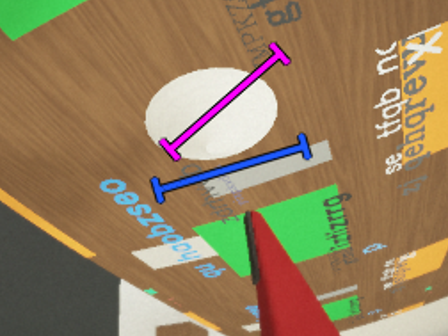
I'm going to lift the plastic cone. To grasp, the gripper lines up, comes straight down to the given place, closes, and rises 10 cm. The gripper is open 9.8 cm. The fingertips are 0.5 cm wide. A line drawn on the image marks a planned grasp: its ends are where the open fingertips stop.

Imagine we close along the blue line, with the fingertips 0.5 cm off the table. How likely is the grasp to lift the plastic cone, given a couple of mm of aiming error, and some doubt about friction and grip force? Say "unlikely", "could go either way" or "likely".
unlikely
